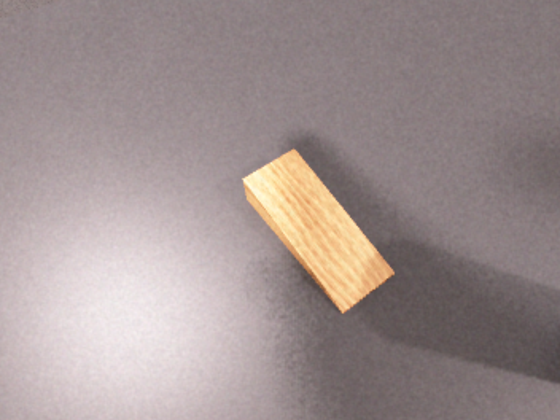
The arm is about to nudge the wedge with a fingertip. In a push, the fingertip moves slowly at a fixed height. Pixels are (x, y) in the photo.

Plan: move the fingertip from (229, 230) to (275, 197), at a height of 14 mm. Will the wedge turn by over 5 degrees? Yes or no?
Yes
